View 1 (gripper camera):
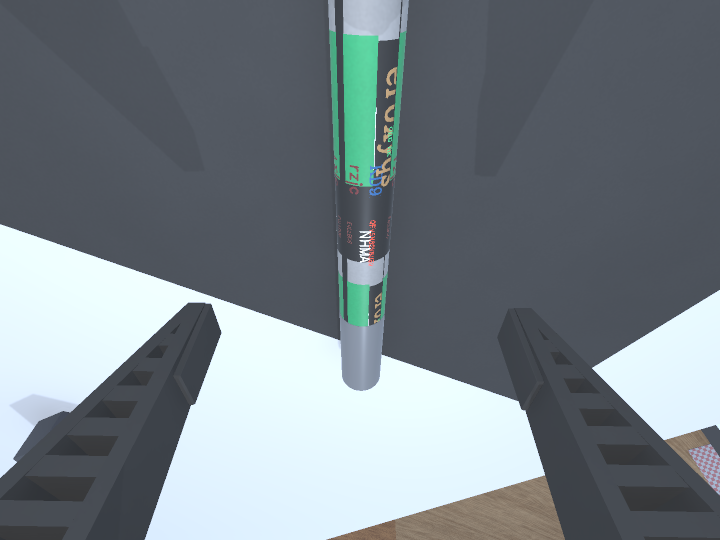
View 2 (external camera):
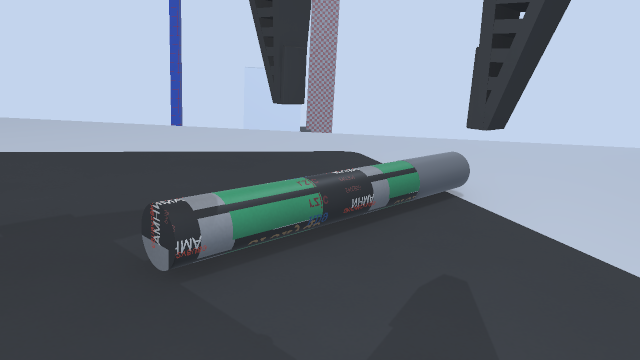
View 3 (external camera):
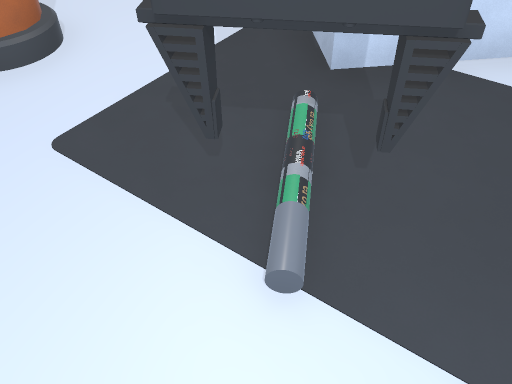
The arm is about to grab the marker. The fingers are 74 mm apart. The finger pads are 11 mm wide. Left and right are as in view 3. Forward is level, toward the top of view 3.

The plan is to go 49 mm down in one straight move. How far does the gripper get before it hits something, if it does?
About 35 mm
